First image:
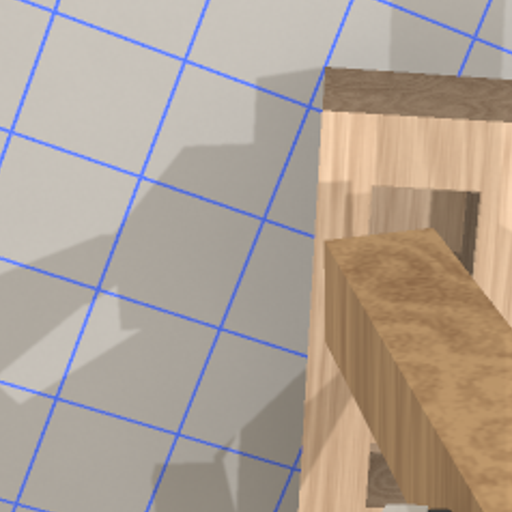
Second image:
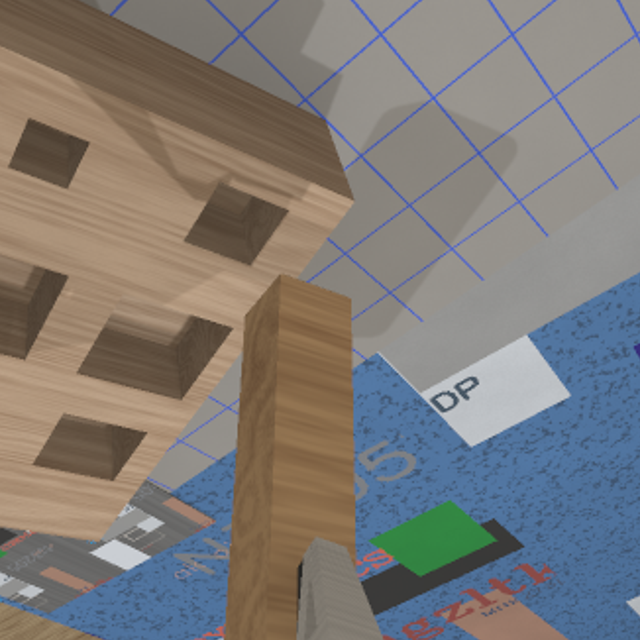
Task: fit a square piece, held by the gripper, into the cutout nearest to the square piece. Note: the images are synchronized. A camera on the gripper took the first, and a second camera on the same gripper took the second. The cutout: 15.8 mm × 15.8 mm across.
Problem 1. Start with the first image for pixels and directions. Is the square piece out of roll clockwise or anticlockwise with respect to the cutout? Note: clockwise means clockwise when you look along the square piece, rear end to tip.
anticlockwise
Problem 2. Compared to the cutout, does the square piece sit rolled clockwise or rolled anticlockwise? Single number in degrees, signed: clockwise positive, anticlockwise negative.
-4
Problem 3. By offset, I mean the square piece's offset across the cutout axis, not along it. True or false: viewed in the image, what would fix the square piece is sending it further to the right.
True
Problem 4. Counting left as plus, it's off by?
7 mm
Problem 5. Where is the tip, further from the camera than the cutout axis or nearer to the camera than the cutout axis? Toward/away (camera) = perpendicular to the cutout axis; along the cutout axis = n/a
nearer
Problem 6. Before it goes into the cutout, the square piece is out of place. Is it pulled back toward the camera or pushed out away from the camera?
Pulled back
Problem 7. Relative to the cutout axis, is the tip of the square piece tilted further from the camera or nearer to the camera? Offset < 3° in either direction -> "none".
nearer
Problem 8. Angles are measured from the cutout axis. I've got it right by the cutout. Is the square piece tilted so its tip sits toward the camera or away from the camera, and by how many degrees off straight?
Tip toward the camera, 6°
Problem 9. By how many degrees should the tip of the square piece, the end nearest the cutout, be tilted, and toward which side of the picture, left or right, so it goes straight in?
13° to the right
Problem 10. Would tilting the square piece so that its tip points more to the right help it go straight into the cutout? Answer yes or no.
yes
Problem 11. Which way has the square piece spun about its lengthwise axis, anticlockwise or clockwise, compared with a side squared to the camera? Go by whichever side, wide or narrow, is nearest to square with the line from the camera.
clockwise
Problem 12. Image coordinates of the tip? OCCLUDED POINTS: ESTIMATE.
(377, 281)
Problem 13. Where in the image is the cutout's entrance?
(422, 241)
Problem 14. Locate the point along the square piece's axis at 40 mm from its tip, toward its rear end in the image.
(482, 447)
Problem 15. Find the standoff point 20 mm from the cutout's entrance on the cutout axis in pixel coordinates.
(431, 290)
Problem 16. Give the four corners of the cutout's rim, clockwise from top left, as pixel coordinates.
(372, 187), (480, 193), (471, 292), (365, 288)
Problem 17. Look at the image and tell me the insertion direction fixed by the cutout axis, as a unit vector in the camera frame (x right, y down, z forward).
[-0.18, -0.26, 0.95]
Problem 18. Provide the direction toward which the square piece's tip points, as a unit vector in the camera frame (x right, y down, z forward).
[-0.40, -0.33, 0.85]
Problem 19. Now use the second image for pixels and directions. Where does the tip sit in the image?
(297, 303)
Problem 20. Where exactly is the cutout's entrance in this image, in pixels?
(236, 227)
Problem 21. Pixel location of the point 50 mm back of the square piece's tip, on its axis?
(290, 577)
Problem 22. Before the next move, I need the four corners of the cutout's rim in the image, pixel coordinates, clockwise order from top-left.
(220, 183), (289, 211), (250, 266), (183, 242)
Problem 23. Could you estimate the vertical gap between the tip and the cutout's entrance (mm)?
29 mm
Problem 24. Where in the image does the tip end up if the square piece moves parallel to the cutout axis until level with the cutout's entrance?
(272, 206)
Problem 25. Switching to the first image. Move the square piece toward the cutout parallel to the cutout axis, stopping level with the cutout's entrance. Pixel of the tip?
(372, 211)
